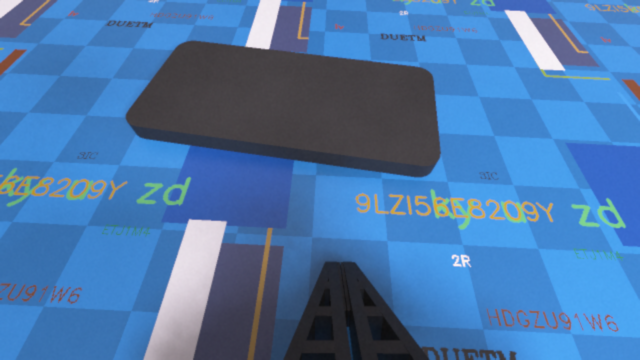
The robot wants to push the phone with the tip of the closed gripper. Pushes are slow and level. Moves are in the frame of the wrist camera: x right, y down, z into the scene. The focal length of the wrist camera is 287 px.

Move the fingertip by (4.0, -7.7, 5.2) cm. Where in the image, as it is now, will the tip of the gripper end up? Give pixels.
(406, 100)

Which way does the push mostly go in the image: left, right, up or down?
up

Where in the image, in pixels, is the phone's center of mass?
(291, 100)

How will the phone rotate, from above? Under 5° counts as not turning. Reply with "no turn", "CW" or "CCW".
CCW
